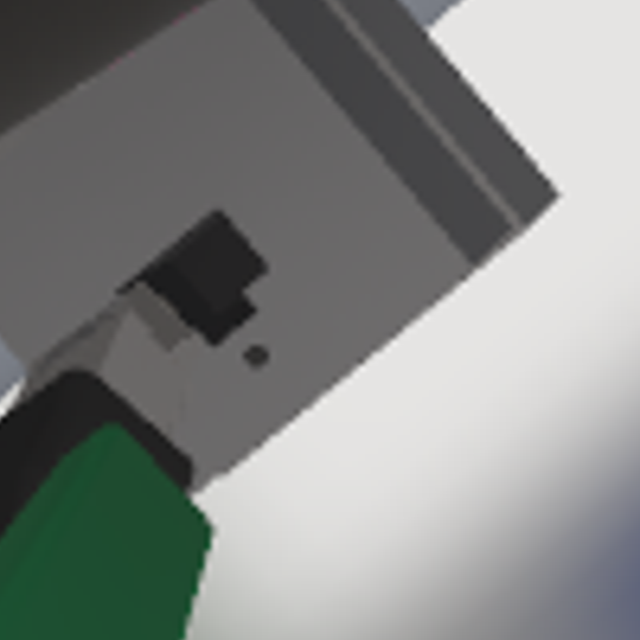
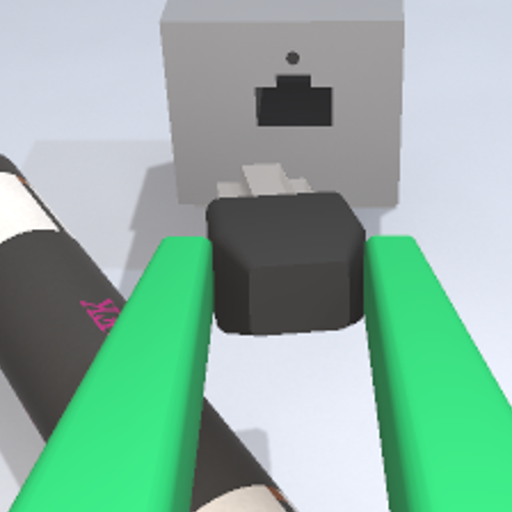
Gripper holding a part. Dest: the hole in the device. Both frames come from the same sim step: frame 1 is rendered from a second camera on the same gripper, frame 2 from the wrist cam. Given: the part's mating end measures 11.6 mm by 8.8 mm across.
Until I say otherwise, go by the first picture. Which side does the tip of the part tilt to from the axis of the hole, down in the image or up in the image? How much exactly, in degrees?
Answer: Up, 21 deg

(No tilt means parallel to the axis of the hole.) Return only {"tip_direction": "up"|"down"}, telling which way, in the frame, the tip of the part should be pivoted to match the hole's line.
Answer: {"tip_direction": "down"}
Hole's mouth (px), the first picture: (193, 280)
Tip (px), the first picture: (120, 348)
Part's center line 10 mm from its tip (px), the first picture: (83, 427)
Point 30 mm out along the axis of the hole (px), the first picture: (69, 360)
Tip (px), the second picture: (261, 204)
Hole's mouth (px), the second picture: (294, 106)
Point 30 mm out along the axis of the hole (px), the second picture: (284, 220)
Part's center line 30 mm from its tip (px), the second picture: (295, 289)
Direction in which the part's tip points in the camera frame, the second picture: [-0.16, -0.24, 0.96]
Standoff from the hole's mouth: 29 mm
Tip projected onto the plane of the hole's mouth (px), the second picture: (274, 97)
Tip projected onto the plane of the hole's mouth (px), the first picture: (232, 273)
